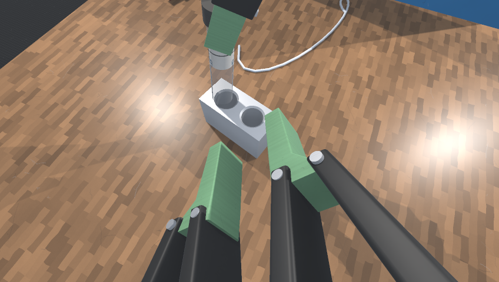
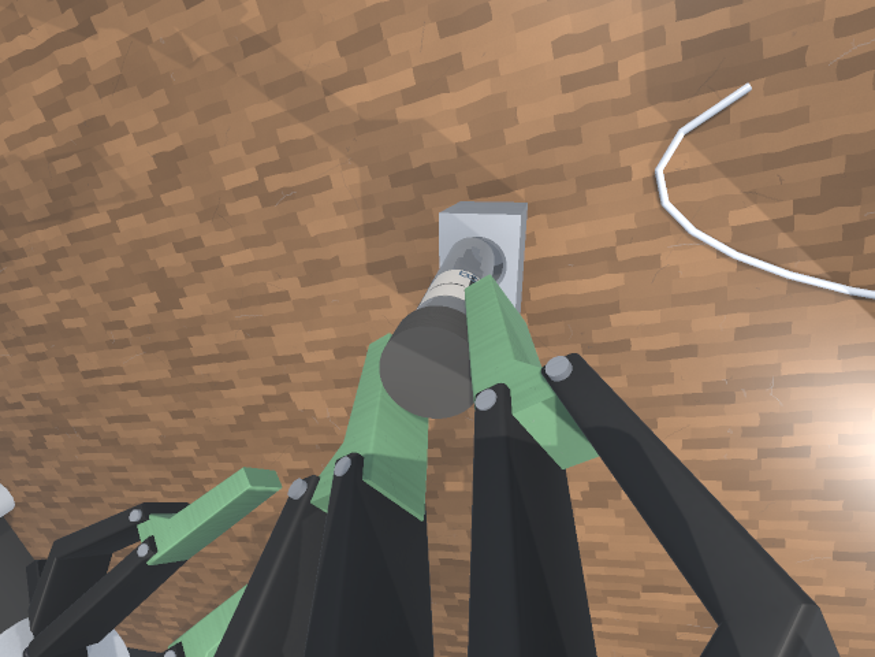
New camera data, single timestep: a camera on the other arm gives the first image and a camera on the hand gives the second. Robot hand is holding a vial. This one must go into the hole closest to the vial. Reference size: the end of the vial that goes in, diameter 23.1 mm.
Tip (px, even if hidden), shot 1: (222, 97)
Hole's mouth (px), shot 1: (226, 98)
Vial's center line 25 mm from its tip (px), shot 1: (222, 82)
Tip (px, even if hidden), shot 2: (471, 260)
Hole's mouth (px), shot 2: (477, 265)
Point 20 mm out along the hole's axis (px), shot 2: (470, 276)
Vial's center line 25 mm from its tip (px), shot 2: (465, 275)
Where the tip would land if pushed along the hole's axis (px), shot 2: (472, 258)
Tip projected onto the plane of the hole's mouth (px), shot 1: (222, 98)
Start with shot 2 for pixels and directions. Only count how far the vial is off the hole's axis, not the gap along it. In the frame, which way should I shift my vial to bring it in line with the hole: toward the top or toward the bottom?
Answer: bottom
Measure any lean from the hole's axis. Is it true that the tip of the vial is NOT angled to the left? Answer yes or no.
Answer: no
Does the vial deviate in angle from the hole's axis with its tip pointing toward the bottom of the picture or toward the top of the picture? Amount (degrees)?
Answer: 2° up
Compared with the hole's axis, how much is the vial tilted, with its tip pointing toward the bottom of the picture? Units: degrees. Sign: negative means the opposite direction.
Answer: -2
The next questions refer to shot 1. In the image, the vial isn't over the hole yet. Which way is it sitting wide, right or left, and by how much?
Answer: Left, 4.4 mm
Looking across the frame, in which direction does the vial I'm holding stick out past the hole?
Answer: To the left.
